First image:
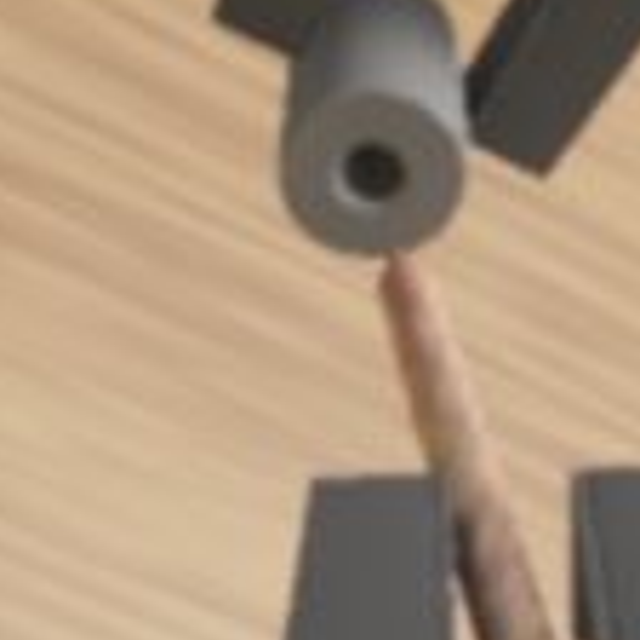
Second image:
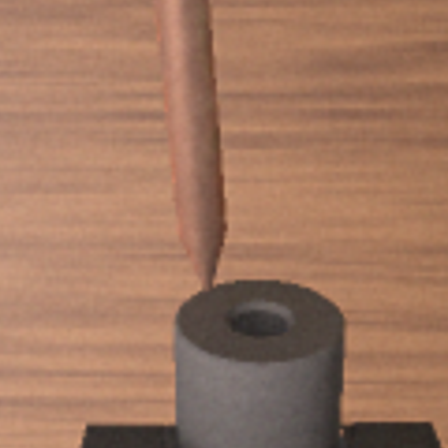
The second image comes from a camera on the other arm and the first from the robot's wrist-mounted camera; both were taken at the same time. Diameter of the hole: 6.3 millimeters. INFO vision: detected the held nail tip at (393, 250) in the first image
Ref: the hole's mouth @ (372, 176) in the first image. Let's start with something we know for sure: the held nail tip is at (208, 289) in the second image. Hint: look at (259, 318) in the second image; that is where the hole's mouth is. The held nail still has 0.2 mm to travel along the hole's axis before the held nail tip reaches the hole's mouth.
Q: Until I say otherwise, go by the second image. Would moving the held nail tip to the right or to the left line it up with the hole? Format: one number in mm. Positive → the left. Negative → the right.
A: -5.8

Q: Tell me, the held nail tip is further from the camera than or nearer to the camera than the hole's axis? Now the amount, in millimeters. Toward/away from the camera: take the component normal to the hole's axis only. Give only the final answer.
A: 6.1 mm further

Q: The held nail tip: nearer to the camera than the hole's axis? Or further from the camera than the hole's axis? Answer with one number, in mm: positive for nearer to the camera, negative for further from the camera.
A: -6.1

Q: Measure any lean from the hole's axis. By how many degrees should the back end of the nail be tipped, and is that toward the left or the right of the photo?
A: 4°, toward the right.

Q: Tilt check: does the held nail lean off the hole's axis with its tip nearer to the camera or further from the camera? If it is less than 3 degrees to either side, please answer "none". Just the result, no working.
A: further

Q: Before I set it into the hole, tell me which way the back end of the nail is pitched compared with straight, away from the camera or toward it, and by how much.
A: Toward the camera by 8°
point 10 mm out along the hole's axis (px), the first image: (372, 227)
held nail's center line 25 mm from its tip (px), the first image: (431, 372)
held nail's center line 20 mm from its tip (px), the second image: (194, 137)
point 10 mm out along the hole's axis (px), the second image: (260, 237)
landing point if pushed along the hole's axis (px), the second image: (208, 291)
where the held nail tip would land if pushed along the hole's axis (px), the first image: (393, 249)

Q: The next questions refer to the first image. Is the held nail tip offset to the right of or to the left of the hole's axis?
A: right
